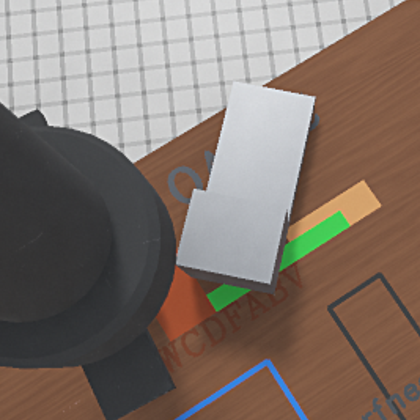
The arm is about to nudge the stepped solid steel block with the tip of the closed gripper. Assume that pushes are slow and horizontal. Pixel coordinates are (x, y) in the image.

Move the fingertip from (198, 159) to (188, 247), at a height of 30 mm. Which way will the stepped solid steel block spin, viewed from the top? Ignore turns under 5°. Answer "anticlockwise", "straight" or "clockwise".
anticlockwise
